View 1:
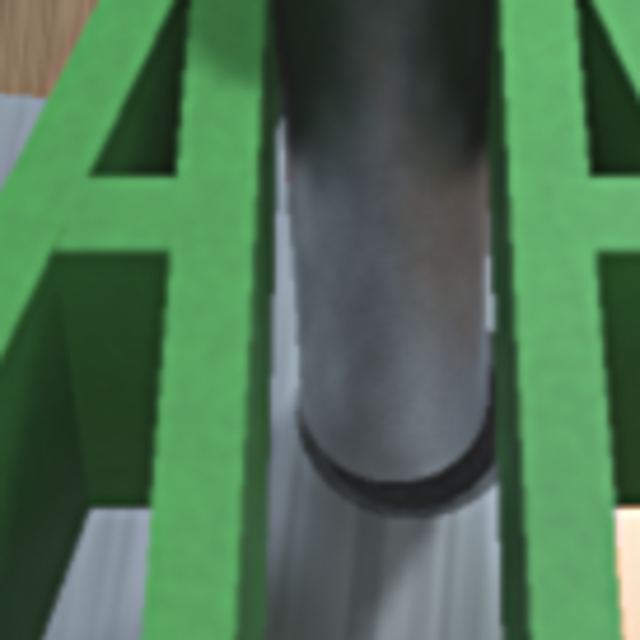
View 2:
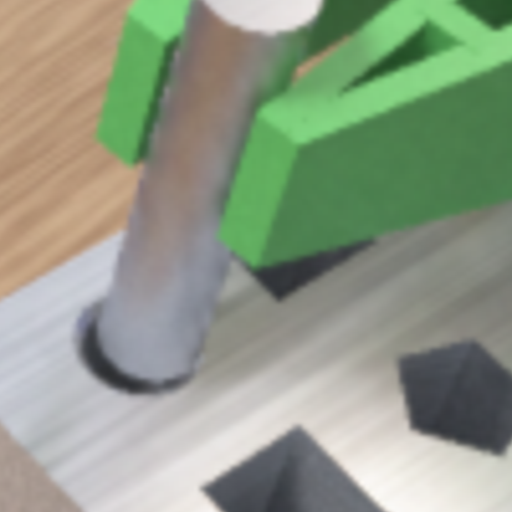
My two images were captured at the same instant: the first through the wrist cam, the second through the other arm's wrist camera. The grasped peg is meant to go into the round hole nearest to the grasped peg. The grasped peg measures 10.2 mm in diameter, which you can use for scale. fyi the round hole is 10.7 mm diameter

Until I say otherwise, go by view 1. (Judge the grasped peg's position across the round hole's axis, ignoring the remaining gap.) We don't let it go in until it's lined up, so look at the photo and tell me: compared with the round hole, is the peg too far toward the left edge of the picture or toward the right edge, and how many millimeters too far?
Toward the left edge, 0.9 mm
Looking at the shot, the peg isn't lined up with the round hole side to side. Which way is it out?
Left
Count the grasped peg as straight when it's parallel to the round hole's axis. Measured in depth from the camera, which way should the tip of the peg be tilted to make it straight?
Away from the camera
